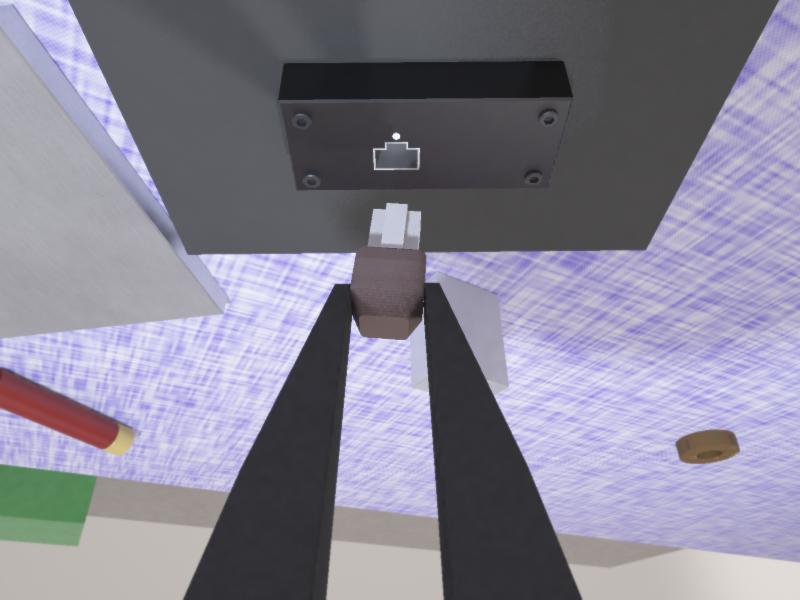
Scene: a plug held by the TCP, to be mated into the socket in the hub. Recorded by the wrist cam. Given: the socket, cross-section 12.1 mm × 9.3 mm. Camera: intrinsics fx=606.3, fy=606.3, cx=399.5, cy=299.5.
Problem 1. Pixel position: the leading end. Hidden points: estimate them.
(397, 219)

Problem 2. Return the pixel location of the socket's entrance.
(396, 159)

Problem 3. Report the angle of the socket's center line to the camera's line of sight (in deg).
43°

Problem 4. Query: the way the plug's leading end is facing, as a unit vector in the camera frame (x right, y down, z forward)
[0.09, -0.80, 0.60]

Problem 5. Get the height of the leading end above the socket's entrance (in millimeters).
28.9 mm

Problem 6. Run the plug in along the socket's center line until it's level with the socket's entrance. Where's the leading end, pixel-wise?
(396, 139)

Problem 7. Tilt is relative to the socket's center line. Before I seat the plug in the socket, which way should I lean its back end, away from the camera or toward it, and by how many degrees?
Away from the camera, by 3 degrees.

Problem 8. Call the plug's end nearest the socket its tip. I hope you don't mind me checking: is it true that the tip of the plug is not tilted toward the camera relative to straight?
Yes

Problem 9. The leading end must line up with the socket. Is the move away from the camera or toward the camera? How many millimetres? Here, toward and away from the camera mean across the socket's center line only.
away, 7.2 mm

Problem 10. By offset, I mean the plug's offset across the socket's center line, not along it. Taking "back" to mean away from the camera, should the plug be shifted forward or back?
back

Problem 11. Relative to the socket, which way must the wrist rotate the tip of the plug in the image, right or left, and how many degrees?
Left, 6 degrees
